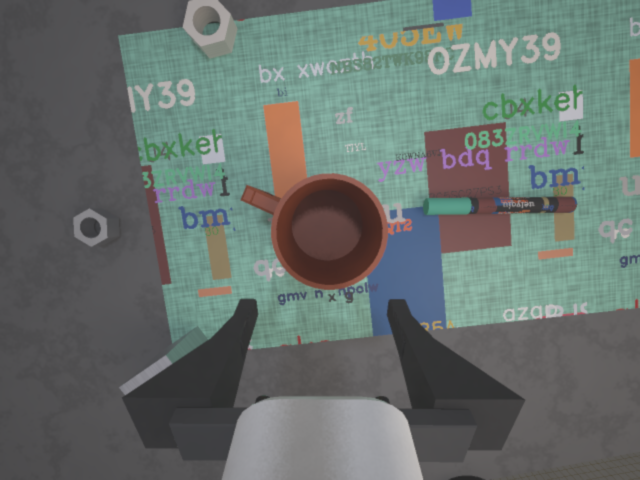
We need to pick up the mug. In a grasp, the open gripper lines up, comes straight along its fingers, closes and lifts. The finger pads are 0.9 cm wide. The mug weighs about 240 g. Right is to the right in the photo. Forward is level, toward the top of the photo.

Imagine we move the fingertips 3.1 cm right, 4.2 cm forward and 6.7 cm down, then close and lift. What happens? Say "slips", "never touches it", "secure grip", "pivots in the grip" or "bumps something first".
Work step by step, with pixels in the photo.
Open fingertips: (318, 223) and (410, 223)
Their height above the table: 7.5 cm
Way in: clear.
The fingers overlap it by 2.8 cm from their tips.
Width at the pads: 0.4 cm
Once gripped, the pads press on it about 5° from head-on.
Weight: about 240 g
Center of mass: (321, 224)
The pads can hold that.
Answer: secure grip
